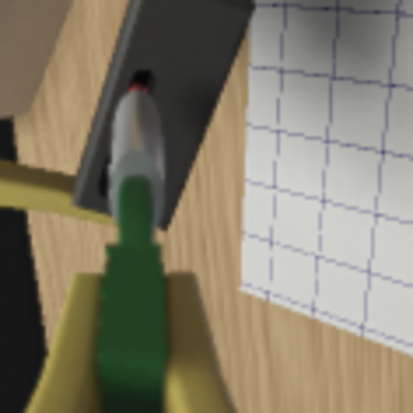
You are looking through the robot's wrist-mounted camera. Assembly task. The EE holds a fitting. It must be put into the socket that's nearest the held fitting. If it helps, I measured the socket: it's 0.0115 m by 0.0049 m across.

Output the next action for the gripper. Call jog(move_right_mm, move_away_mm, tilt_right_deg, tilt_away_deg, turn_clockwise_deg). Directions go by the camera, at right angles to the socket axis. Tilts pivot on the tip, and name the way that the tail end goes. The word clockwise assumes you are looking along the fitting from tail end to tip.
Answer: jog(0.0, -0.2, 0, 0, 18)
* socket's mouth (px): (138, 95)
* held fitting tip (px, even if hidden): (138, 108)
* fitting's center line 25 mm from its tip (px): (137, 166)
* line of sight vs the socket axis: 22 deg
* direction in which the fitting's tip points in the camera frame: [-0.03, -0.58, 0.81]
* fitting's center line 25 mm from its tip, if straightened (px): (137, 166)
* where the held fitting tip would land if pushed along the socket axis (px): (138, 96)
